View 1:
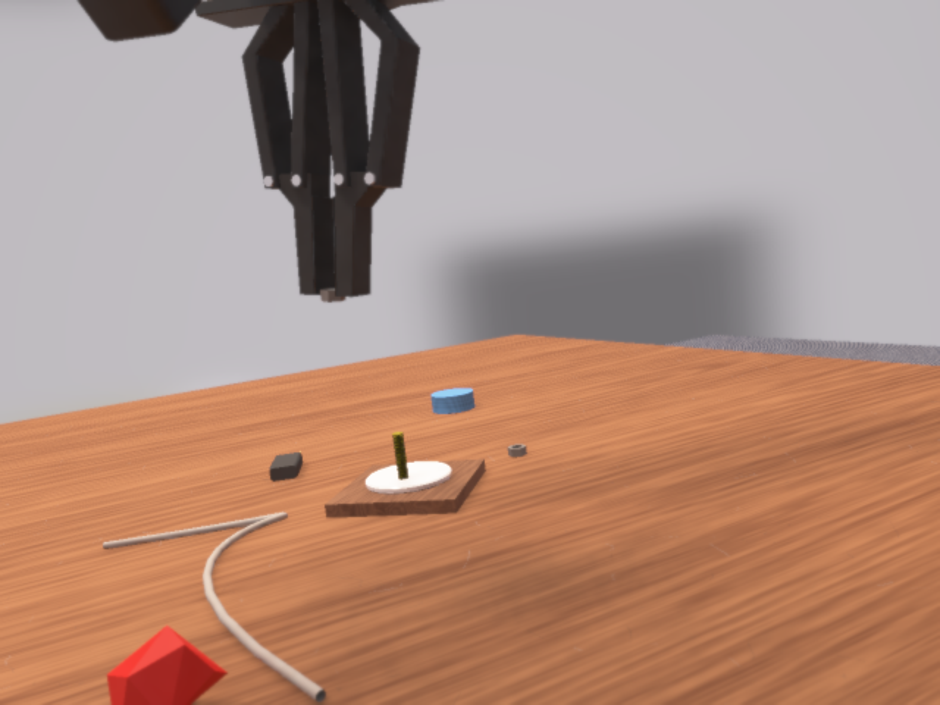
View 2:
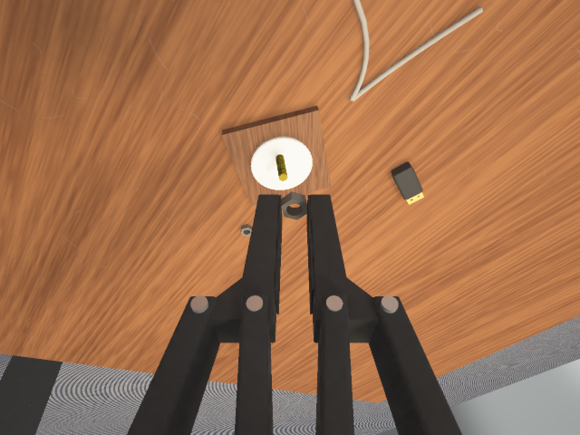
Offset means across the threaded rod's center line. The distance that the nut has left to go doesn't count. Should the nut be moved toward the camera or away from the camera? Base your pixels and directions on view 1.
away from the camera
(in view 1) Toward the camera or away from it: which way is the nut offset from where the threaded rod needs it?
Toward
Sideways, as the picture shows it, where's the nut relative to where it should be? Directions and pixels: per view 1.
Too far left
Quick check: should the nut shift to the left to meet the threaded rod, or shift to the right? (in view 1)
It should shift to the right.
